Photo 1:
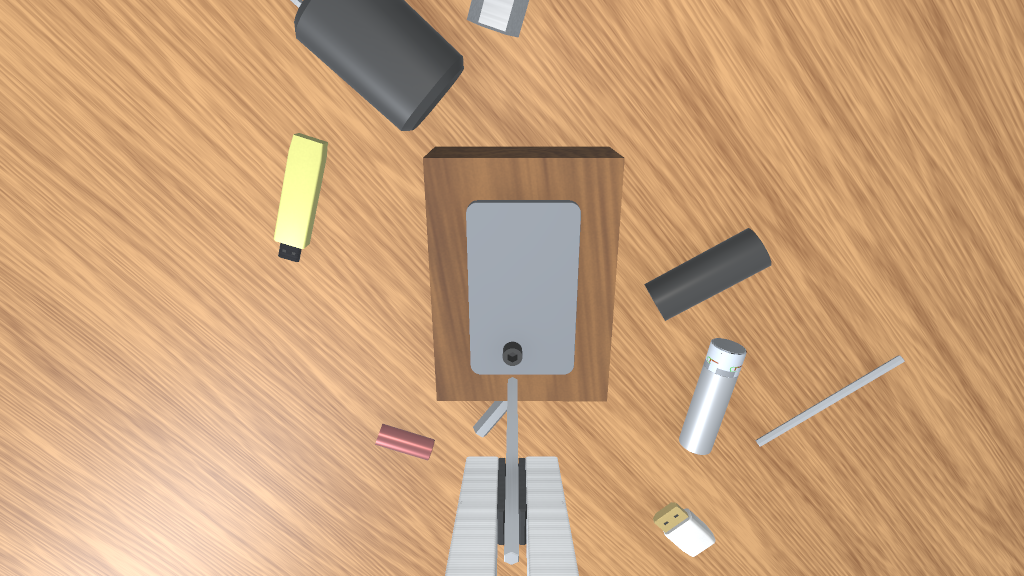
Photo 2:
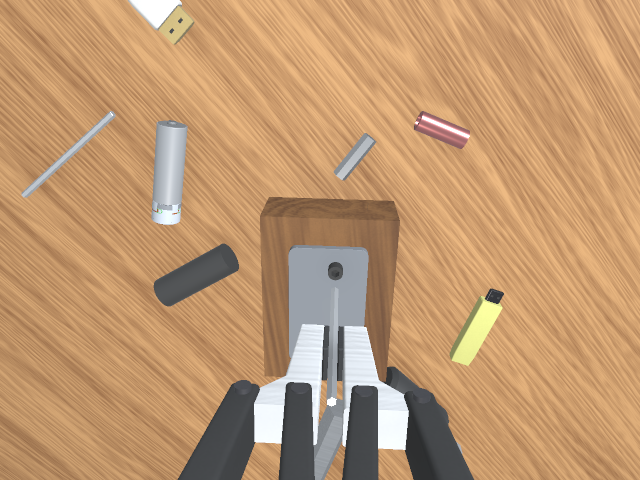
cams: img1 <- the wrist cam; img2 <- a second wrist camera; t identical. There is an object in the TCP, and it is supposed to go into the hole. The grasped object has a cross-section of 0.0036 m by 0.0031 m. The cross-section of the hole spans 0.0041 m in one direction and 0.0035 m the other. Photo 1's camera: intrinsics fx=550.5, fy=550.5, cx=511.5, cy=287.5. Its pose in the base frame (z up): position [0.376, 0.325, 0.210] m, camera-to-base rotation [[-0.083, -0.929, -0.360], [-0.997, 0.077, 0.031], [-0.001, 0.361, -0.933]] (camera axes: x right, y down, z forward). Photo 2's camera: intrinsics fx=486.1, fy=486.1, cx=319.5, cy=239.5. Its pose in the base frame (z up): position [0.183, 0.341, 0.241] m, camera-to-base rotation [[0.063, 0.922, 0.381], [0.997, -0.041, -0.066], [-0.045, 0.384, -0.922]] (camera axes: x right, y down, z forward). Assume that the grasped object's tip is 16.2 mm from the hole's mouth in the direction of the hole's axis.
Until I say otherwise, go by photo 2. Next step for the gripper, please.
It's lined up and straight, so guide it straight in.
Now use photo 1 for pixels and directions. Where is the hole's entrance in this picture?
(512, 357)
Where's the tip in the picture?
(512, 381)
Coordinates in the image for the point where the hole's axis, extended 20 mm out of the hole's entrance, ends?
(512, 387)
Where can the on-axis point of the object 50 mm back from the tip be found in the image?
(511, 490)
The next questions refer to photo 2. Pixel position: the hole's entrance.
(335, 273)
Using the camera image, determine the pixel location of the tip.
(334, 290)
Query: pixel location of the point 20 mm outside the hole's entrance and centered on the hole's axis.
(334, 294)
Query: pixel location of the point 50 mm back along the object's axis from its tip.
(332, 361)
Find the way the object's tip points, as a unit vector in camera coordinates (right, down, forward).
[0.04, -0.38, 0.92]
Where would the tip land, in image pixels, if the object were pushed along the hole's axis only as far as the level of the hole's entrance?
(335, 273)
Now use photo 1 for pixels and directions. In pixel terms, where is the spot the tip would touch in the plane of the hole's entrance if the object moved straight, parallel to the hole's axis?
(512, 357)
